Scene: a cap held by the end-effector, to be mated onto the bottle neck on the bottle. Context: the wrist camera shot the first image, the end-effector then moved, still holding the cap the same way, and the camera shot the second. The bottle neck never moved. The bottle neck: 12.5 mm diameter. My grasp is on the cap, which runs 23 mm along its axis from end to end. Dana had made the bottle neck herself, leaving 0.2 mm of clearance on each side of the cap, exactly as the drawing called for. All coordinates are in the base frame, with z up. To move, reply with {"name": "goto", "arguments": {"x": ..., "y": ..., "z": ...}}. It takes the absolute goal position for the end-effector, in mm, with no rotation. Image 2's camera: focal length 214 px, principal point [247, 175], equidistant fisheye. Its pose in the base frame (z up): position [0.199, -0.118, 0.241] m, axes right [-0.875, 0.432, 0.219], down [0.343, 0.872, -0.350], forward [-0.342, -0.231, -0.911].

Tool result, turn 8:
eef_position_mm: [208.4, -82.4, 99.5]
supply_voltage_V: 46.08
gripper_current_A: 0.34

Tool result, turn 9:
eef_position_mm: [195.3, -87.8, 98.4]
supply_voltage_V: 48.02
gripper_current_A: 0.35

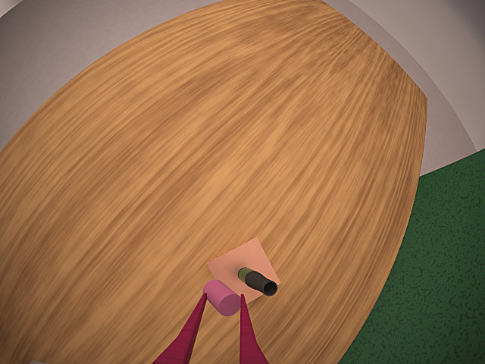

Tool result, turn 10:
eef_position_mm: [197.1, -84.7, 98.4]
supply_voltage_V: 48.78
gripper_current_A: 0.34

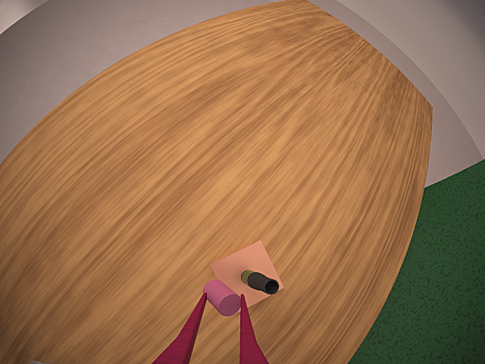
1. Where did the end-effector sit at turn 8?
[208.4, -82.4, 99.5]

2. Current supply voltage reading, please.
48.78 V

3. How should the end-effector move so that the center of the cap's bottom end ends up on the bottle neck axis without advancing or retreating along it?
{"name": "goto", "arguments": {"x": 158.3, "y": -65.6, "z": 98.4}}
